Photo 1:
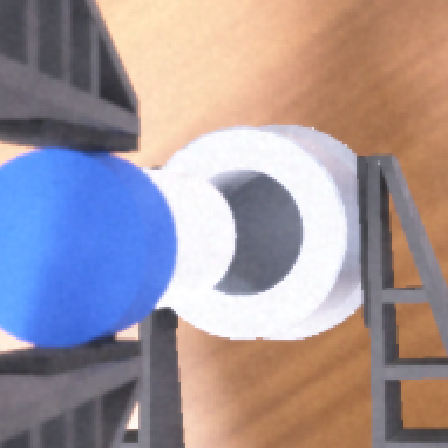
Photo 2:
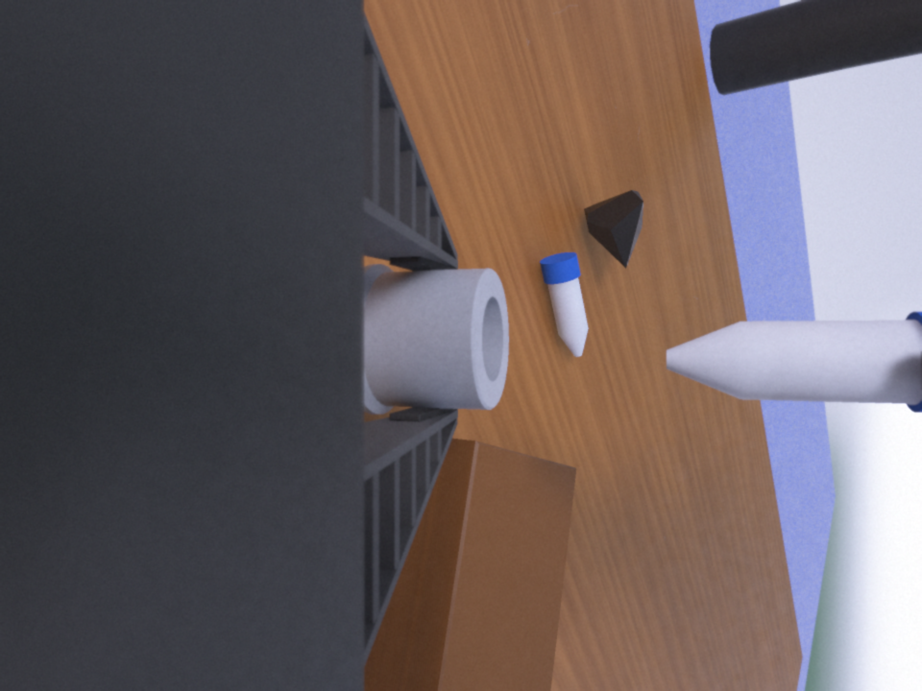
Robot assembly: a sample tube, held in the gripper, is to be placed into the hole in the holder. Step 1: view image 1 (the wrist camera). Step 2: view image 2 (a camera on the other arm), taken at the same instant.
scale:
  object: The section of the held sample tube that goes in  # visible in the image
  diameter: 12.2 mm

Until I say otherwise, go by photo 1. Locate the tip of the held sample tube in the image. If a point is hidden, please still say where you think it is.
[202, 233]
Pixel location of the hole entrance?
[240, 232]
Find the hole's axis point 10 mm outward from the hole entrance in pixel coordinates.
[219, 232]
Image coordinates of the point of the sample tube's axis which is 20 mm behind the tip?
[141, 239]
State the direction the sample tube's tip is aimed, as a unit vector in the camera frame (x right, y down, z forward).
[0.31, -0.01, 0.95]
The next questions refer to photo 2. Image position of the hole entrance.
[493, 339]
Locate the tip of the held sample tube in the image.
[666, 359]
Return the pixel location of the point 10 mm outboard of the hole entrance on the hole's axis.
[550, 339]
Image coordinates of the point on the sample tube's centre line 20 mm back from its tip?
[806, 360]
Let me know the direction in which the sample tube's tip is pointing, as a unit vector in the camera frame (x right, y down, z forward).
[-0.94, 0.00, 0.33]
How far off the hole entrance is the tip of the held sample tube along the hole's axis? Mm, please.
29 mm
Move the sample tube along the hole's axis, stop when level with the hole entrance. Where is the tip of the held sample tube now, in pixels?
[493, 357]
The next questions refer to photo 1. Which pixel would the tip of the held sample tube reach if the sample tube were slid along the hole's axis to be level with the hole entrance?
[268, 232]
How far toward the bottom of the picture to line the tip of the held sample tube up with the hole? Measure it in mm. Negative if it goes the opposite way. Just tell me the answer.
0
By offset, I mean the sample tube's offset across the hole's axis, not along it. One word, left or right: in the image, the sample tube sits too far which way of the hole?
right
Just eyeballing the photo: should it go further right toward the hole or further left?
It should go further left.
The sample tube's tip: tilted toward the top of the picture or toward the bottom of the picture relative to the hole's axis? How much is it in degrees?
1° up
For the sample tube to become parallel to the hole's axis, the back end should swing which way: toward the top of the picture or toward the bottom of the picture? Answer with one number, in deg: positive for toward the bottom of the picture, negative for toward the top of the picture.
-1
